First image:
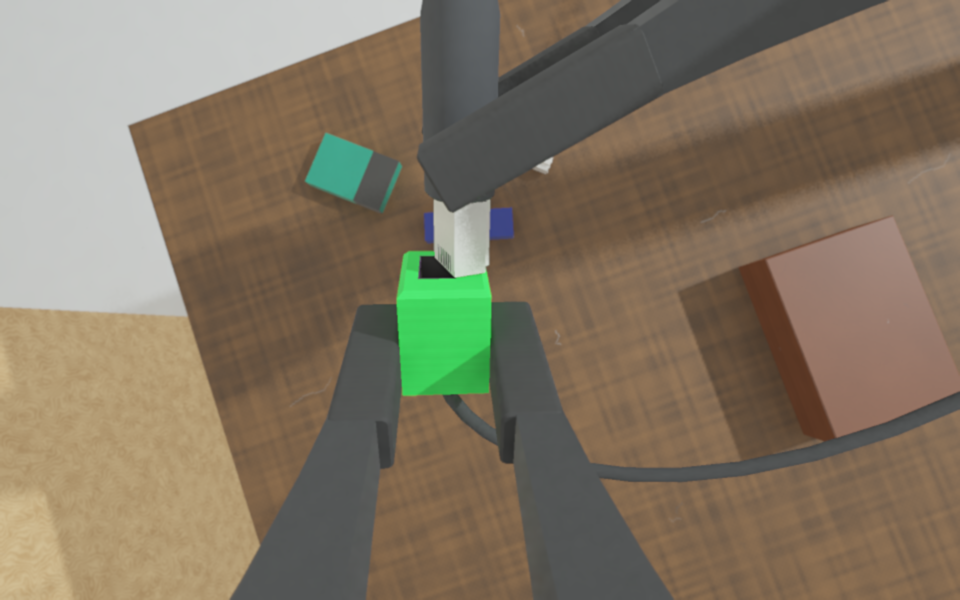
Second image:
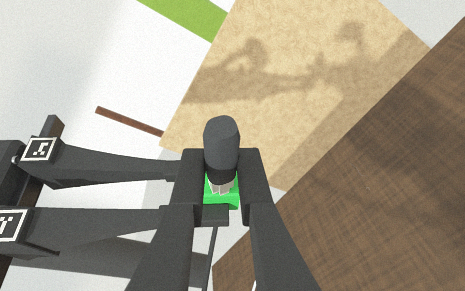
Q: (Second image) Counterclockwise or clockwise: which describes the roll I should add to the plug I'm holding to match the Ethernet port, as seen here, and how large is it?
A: Clockwise, 20°.
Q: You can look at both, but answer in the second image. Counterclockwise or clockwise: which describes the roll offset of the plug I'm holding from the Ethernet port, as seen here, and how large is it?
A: Counterclockwise, 20°.
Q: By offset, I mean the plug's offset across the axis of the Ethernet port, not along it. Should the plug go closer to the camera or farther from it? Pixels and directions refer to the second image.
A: Farther
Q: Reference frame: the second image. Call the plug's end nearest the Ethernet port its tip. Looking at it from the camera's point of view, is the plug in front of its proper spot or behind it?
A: front
